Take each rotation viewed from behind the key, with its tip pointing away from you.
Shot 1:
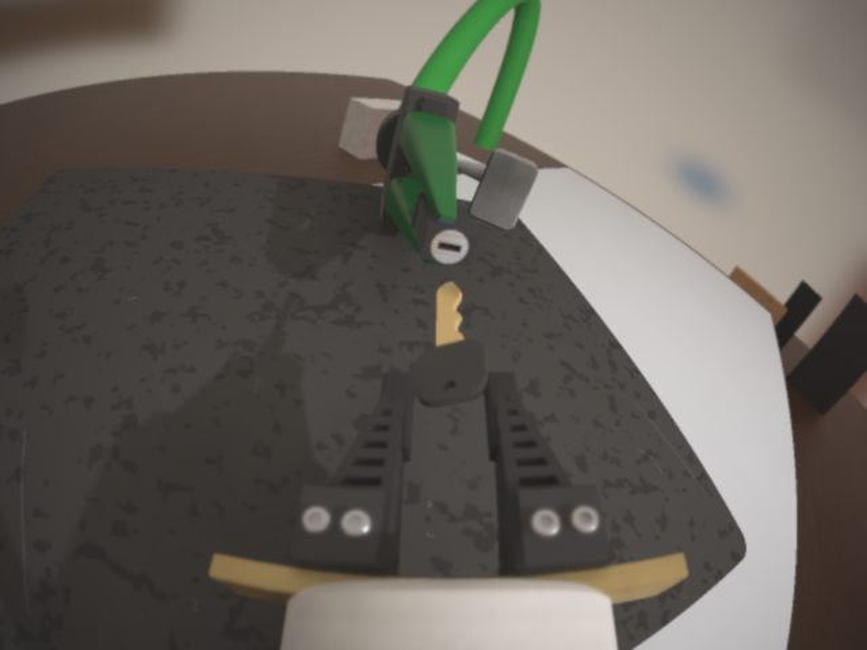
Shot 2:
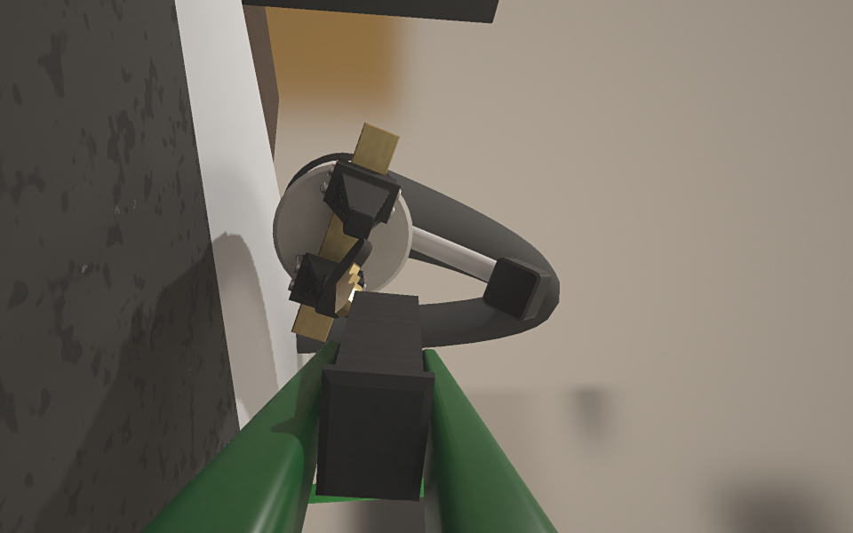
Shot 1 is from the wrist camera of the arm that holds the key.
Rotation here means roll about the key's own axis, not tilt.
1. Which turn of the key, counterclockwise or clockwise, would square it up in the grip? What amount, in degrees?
clockwise, 18°
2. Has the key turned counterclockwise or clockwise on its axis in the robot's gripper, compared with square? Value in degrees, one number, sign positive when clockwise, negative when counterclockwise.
-18
